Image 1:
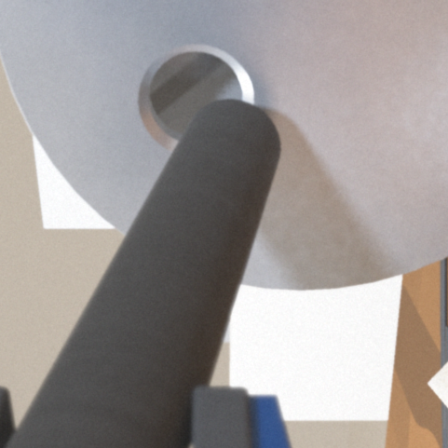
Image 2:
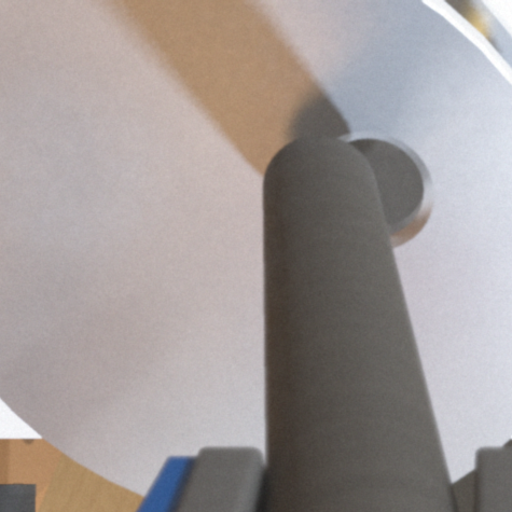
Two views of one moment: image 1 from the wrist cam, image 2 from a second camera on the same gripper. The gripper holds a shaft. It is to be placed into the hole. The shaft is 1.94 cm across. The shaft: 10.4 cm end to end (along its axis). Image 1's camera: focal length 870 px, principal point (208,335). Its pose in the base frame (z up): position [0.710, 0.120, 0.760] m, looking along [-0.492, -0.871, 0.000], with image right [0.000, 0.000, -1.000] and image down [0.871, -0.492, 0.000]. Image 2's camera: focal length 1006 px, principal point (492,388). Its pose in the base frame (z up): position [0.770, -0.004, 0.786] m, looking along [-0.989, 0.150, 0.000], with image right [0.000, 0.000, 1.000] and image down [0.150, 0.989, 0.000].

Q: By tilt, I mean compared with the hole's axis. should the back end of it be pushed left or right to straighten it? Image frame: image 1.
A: right
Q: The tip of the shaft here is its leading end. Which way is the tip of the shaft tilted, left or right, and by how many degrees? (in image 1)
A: Right, 11 degrees
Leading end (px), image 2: (319,189)
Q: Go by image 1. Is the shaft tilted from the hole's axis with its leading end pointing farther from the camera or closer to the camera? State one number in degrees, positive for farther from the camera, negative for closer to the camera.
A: 0
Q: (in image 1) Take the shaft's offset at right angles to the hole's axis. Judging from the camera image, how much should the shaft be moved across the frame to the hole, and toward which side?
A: 7 mm toward the left
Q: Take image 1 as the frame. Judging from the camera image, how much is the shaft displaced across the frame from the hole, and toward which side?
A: 7 mm toward the right
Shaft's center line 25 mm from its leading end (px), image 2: (328,253)
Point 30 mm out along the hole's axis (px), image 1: (193,161)
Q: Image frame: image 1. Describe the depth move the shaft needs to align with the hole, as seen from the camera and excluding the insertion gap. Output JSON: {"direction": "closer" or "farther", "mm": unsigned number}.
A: {"direction": "closer", "mm": 5}
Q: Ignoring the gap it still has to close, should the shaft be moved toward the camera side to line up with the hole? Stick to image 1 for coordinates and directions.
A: Yes
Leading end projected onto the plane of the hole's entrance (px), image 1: (231,127)
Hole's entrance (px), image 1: (195,102)
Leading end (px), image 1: (232,146)
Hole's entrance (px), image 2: (370,193)
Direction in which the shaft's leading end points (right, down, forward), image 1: [0.19, -0.57, 0.80]
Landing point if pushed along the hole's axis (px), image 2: (328,166)
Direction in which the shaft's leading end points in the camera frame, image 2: [-0.19, -0.55, 0.81]
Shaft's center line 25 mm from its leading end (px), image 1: (208,202)
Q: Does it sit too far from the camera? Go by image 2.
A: No.
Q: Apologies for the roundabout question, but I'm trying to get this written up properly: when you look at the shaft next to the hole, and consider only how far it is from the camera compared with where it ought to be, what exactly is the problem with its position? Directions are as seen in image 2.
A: It's too close to the camera
